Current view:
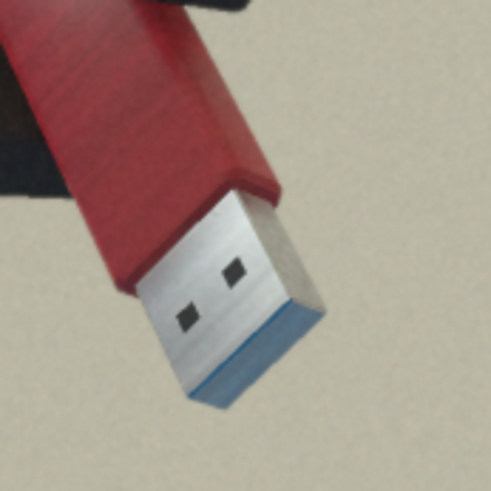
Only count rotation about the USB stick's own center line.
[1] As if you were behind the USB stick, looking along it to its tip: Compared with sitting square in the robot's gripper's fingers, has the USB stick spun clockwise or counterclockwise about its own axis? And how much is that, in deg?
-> 10 degrees counterclockwise

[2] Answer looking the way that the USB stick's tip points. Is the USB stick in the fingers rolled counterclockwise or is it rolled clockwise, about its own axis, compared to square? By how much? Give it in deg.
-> 10 degrees counterclockwise
